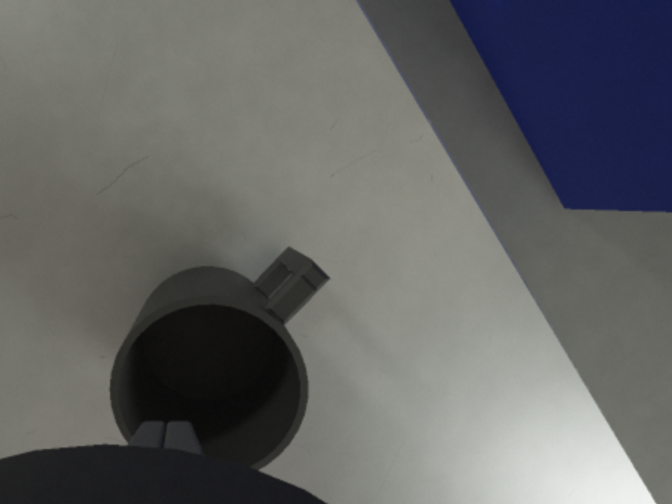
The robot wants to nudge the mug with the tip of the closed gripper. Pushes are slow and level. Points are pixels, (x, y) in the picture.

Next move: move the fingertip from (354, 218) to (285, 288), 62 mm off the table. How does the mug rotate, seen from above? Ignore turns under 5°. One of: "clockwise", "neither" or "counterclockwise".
neither
